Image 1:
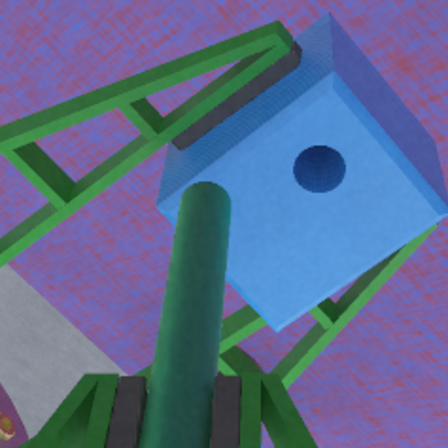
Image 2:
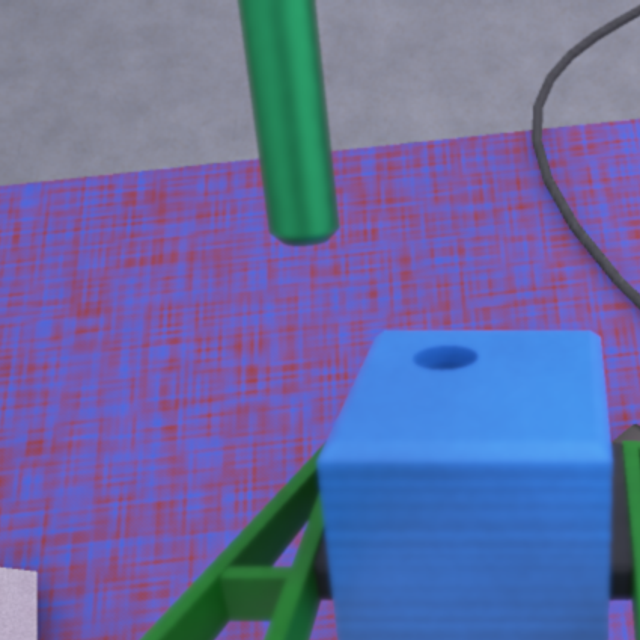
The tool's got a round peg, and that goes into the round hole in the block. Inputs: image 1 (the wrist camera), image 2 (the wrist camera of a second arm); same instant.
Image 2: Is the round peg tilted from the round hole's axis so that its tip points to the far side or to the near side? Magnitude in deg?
near side, 1°
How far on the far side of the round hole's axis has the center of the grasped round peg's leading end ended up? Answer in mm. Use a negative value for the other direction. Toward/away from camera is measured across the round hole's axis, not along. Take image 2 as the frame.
-6
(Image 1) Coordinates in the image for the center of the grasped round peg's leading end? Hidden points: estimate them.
(206, 201)
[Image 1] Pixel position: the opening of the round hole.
(319, 169)
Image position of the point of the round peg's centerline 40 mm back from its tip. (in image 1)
(179, 416)
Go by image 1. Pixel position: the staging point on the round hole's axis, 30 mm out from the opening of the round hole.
(326, 301)
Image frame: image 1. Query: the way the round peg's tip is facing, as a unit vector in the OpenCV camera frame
[0.03, -0.51, 0.86]
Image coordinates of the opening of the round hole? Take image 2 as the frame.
(445, 357)
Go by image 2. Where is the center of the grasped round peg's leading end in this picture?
(305, 239)
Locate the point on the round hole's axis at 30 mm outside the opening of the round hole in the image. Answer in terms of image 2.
(427, 16)
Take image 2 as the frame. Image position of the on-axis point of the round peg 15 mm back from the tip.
(282, 44)
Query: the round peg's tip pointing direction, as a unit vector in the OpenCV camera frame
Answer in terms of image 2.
[0.02, 0.91, 0.41]
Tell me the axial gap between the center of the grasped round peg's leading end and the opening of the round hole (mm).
14 mm
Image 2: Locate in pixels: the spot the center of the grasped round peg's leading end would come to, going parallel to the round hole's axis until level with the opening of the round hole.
(322, 392)
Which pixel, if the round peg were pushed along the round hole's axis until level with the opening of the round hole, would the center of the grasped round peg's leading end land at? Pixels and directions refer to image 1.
(212, 149)
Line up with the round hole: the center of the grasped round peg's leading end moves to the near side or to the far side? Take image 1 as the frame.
far side
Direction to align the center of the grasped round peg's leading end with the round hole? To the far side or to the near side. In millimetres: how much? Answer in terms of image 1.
far side, 2 mm
